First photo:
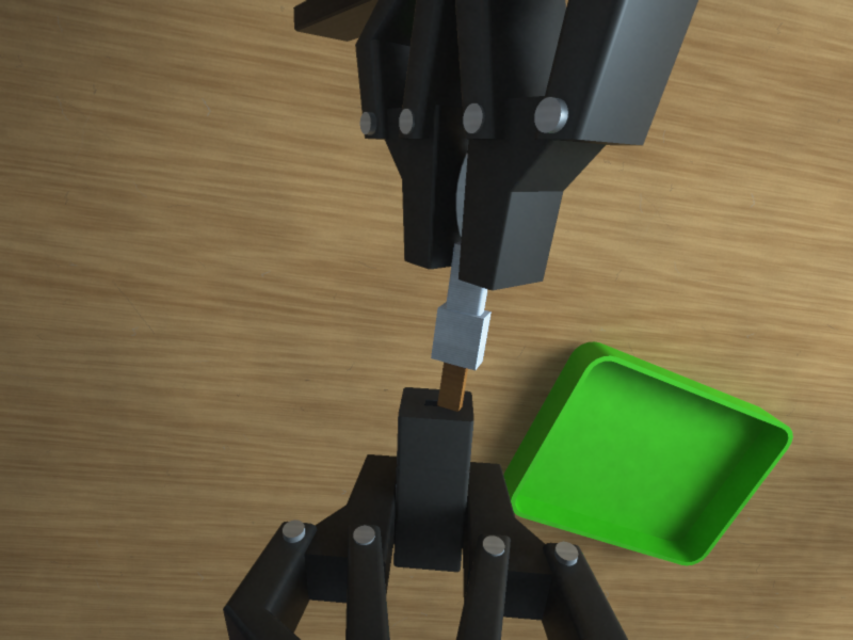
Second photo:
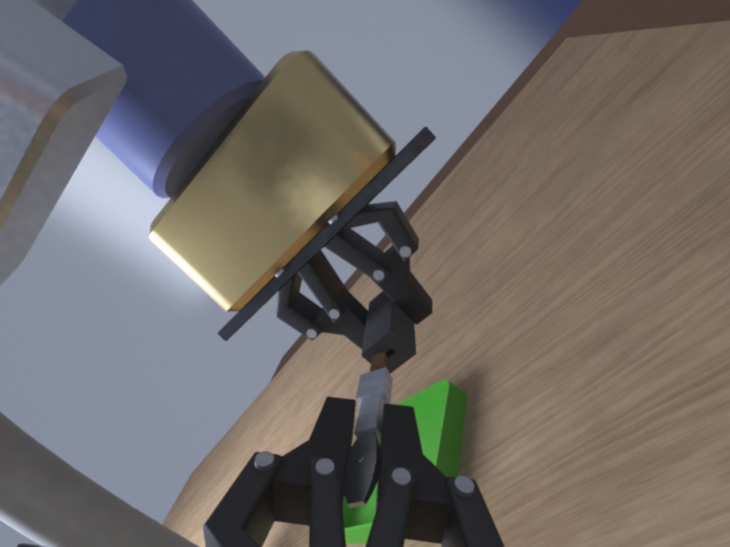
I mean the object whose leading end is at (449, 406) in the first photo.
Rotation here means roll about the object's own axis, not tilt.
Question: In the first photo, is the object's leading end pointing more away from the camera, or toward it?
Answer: Away

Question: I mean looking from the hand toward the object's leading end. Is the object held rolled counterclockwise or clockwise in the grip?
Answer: Counterclockwise

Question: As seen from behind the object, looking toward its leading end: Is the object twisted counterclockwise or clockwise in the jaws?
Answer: Counterclockwise
